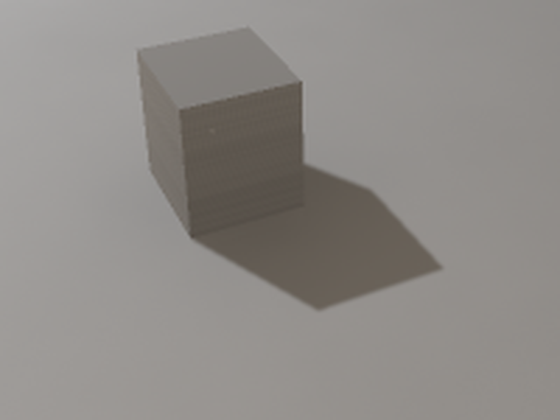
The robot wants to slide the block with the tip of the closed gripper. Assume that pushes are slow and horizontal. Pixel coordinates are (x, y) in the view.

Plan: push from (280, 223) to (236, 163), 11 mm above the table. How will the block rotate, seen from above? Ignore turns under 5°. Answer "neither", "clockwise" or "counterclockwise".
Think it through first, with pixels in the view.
In the view, it goes mostly up.
The center of mass is at (221, 128). Projected to the push's height, it's at (222, 147).
The push's line passes through the center of mass.
Pushing up, through the center of mass, slides it with almost no turn.
Answer: neither
